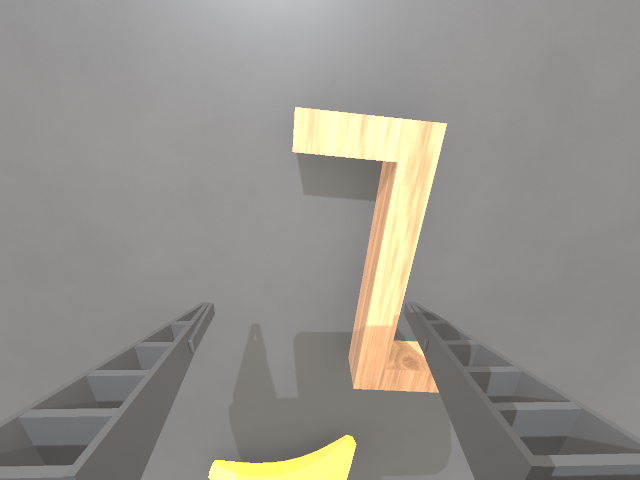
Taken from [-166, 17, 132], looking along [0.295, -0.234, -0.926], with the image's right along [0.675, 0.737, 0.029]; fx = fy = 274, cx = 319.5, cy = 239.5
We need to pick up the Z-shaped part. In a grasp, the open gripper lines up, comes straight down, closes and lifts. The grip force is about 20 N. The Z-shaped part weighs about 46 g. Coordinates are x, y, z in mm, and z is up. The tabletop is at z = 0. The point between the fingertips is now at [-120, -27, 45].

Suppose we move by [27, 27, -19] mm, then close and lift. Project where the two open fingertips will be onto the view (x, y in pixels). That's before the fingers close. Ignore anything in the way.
[314, 283] and [472, 283]

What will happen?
The fingers miss it, and close on air.

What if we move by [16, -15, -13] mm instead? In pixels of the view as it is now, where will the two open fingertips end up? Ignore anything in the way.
[230, 331] and [389, 330]
